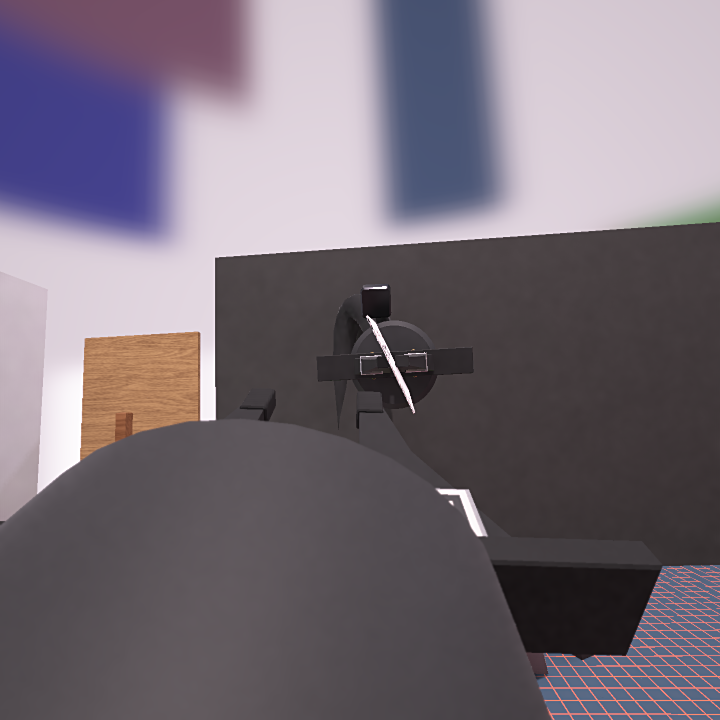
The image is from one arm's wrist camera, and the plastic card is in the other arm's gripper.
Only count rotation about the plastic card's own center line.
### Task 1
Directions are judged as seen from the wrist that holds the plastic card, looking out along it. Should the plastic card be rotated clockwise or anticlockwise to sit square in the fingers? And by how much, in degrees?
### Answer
Anticlockwise, 23 deg

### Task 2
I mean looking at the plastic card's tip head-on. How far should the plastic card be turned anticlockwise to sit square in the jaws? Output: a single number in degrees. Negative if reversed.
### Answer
-23

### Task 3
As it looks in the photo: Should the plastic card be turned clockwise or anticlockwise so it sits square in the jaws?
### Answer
Clockwise
